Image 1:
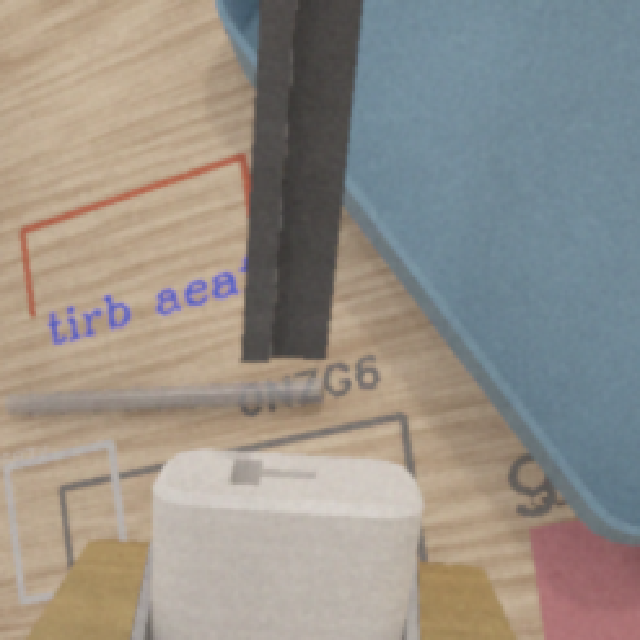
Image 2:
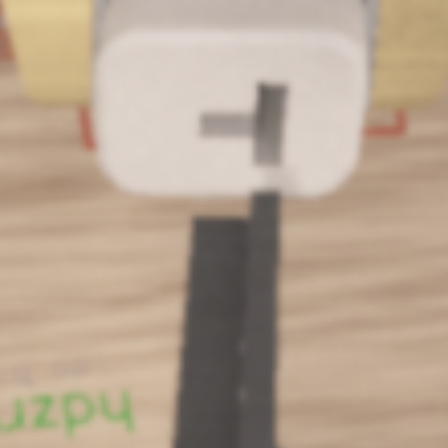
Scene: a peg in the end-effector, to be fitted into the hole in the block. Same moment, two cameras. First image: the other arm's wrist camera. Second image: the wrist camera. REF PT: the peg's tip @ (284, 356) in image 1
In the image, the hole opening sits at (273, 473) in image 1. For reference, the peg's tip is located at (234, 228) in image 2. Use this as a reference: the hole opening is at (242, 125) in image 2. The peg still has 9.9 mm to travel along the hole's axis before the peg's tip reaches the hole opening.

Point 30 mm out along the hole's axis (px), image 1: (302, 96)
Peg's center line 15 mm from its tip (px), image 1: (299, 172)
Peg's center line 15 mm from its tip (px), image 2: (228, 331)
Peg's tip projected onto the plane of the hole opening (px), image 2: (237, 168)
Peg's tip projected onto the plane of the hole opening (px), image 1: (276, 460)
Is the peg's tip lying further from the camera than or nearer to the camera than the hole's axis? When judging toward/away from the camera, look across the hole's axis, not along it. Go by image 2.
Further
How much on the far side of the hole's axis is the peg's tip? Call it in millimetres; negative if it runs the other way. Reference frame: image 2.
4.2
